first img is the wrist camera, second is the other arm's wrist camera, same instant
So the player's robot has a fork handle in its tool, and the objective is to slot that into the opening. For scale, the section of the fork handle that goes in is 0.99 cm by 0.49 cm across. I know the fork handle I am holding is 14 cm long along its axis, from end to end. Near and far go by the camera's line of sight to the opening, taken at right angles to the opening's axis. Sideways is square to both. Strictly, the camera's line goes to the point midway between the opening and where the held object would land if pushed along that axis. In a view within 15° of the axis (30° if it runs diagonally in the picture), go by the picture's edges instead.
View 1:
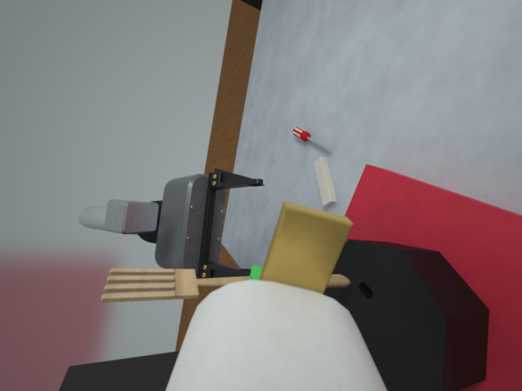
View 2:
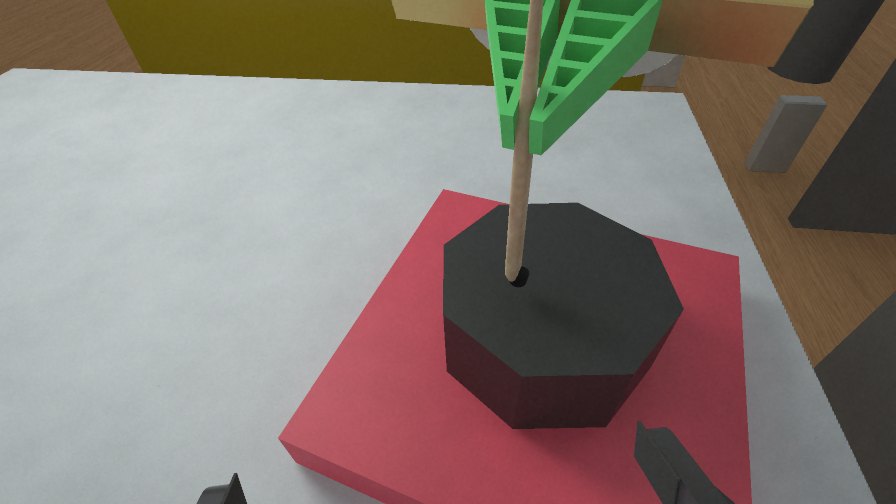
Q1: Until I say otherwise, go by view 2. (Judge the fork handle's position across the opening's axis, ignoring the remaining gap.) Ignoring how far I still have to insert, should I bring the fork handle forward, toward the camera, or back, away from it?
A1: I should bring it back.
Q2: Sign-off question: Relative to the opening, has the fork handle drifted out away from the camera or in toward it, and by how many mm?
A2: In toward the camera, 8.4 mm
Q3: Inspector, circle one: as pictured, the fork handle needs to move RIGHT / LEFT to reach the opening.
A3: Right
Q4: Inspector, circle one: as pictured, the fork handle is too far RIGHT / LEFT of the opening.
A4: Left
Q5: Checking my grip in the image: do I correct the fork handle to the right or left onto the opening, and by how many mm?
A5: Right, 2.8 mm
